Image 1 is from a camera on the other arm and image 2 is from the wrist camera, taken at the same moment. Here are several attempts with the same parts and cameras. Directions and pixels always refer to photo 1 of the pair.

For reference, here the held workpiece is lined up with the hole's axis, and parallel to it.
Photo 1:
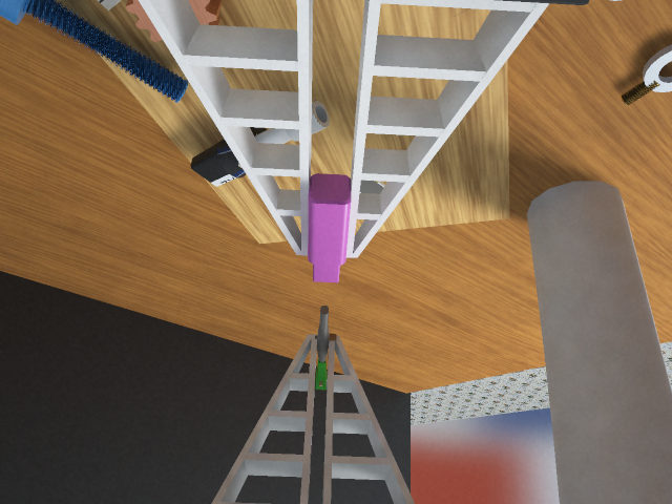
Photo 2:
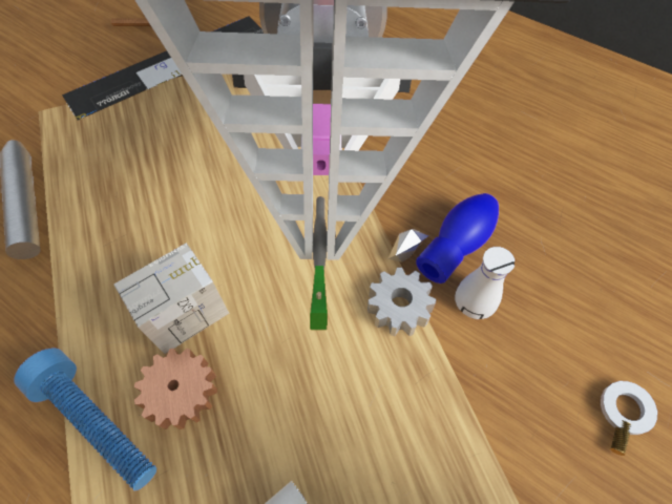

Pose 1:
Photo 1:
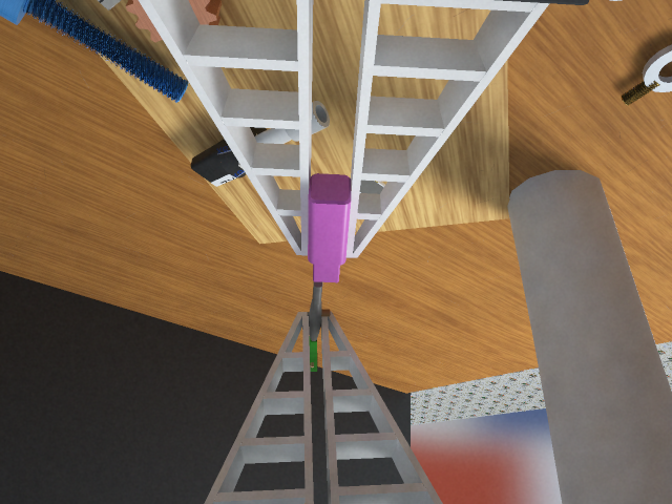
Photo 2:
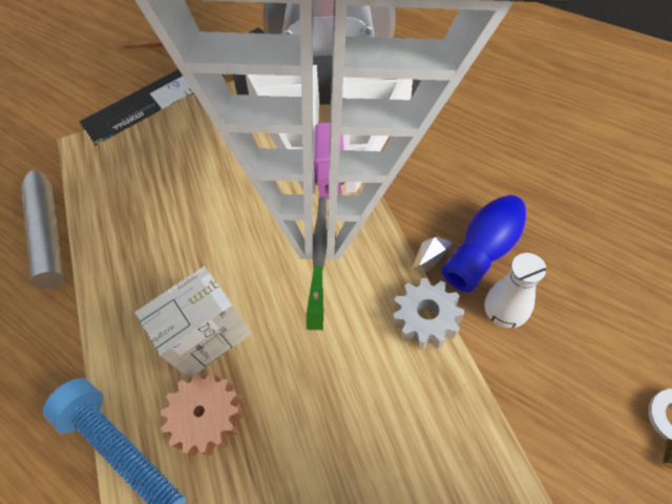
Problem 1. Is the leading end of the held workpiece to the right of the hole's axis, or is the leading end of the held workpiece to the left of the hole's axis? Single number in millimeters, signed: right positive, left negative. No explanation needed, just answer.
-2.3
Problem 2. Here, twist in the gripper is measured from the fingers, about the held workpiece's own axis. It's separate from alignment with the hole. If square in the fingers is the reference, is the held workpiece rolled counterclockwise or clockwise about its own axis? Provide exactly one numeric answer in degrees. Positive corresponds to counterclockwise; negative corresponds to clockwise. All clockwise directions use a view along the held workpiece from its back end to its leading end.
0.0
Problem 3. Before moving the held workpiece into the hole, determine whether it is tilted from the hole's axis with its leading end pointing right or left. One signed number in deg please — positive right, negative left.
2.0
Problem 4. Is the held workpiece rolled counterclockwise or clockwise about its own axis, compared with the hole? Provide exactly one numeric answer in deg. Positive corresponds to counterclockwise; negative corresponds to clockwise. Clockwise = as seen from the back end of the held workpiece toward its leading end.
-4.6
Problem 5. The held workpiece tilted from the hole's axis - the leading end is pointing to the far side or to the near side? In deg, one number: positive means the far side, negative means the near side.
0.0
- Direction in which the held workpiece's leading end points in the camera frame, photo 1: [0.08, -0.68, -0.73]

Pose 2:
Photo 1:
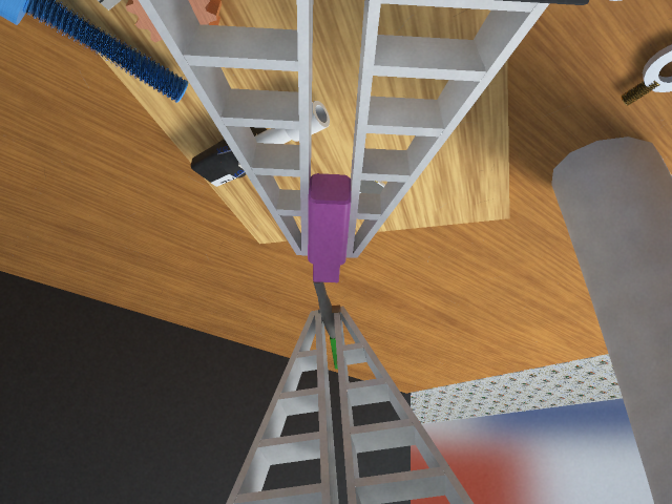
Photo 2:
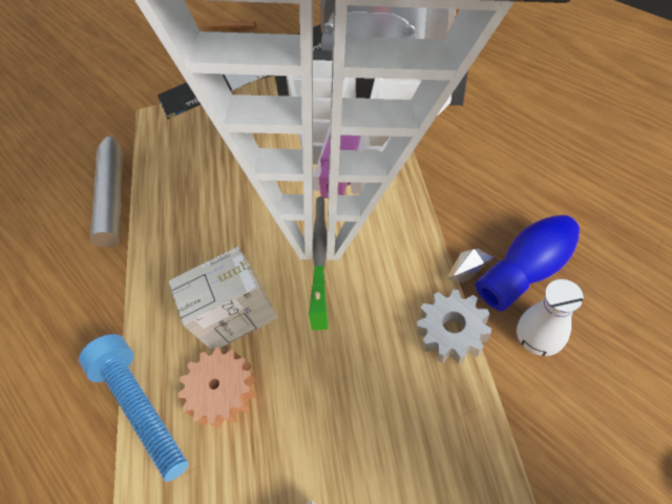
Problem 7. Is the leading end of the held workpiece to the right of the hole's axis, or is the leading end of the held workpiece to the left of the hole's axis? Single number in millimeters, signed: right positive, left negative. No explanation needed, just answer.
-2.6
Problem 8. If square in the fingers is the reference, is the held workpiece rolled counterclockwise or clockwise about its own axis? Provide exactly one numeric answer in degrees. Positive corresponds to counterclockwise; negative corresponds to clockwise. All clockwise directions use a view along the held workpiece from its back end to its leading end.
6.0
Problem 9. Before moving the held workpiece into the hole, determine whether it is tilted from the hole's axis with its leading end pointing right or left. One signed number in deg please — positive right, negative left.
-11.7
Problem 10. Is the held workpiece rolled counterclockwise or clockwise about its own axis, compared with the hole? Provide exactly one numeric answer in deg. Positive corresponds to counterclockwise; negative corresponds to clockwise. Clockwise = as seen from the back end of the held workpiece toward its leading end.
0.6
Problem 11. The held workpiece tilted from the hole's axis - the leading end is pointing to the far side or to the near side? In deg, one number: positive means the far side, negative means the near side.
0.5
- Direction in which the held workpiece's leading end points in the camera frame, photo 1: [-0.16, -0.68, -0.71]
